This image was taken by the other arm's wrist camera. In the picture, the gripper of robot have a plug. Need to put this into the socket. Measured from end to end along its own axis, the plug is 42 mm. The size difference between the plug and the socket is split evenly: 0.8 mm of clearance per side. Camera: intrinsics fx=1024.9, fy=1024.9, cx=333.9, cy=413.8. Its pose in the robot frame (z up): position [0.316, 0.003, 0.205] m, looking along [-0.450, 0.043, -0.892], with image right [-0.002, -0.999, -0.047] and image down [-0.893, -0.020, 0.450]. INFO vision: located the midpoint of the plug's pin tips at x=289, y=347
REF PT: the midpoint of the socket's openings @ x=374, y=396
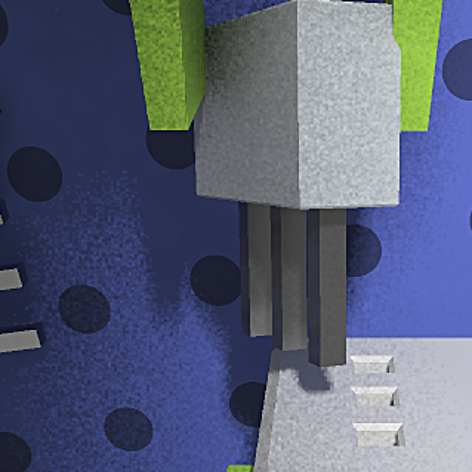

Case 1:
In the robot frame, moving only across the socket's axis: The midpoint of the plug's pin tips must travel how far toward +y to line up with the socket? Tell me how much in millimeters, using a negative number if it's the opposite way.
-11.8
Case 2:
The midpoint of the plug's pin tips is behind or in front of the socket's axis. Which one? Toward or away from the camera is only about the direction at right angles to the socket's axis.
behind
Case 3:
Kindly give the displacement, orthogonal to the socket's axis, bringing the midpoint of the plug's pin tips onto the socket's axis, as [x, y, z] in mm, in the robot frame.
[0.1, -11.8, 2.7]
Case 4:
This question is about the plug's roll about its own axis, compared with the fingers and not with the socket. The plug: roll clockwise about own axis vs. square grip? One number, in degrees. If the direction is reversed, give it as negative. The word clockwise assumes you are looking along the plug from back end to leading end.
-26
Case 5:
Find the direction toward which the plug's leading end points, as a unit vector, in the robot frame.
[-0.98, -0.01, 0.21]
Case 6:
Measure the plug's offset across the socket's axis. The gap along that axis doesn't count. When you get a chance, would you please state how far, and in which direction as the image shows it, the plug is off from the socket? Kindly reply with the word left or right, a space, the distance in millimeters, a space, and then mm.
left 11.7 mm
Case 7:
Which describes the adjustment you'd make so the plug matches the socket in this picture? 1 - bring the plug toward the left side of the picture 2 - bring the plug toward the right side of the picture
2
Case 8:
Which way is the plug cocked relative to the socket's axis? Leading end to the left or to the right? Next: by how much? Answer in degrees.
0°
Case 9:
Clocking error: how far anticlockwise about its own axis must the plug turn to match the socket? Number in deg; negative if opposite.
-26
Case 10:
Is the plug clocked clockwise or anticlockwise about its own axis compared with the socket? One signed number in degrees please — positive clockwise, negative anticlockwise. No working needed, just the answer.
-26
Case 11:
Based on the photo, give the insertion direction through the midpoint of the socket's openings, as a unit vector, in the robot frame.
[-1.00, 0.00, 0.04]
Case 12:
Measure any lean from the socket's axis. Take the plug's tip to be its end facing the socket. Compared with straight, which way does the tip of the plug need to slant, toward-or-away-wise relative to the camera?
Away from the camera
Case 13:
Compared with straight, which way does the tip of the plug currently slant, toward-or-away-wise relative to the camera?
Toward the camera
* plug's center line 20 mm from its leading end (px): x=287, y=199
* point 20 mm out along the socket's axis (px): x=377, y=254
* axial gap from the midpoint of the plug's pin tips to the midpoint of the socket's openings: 5.9 mm
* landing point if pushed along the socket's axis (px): x=290, y=387
